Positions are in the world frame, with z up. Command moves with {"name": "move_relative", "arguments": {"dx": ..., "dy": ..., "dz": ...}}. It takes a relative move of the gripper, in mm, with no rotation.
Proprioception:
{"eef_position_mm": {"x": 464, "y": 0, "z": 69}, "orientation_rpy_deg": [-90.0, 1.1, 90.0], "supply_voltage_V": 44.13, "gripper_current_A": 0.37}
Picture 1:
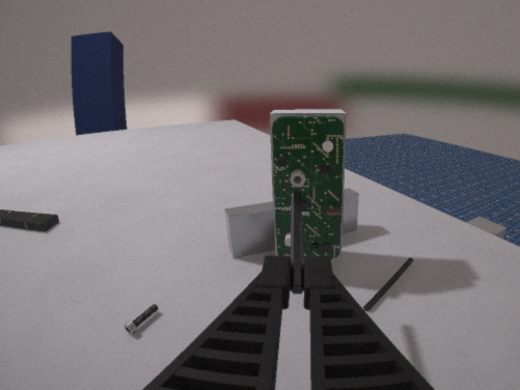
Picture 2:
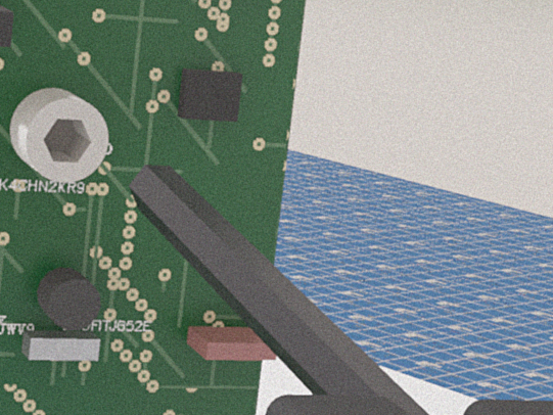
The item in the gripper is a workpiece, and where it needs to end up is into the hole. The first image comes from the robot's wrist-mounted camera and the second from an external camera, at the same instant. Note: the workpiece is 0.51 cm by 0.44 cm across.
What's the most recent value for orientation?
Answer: [-90.0, 1.1, 90.0]
